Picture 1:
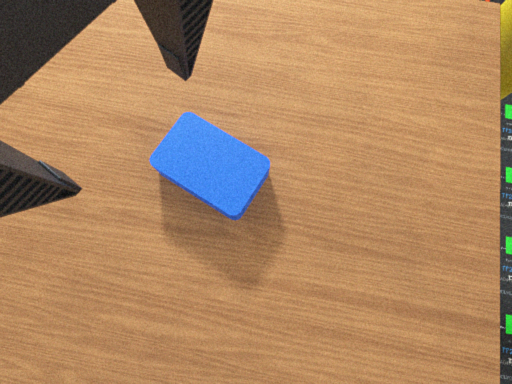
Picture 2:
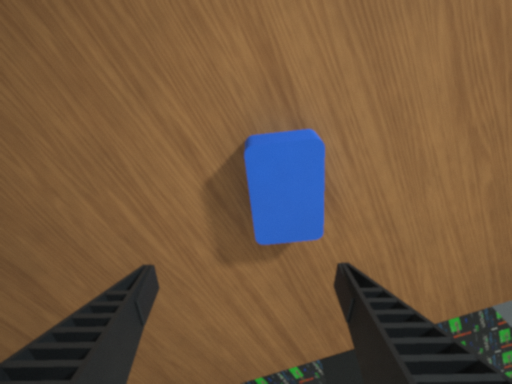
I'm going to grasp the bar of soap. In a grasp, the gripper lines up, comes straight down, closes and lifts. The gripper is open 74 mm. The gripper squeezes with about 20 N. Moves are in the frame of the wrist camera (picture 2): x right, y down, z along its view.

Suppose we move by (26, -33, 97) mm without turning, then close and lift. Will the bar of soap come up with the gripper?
Yes.

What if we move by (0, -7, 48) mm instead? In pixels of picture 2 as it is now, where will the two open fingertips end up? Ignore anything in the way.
(187, 238) and (311, 237)

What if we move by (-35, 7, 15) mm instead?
(95, 280) and (252, 278)

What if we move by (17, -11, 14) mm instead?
(205, 242) and (363, 241)

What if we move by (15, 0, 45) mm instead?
(211, 252) and (338, 250)

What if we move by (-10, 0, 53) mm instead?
(173, 248) and (293, 247)
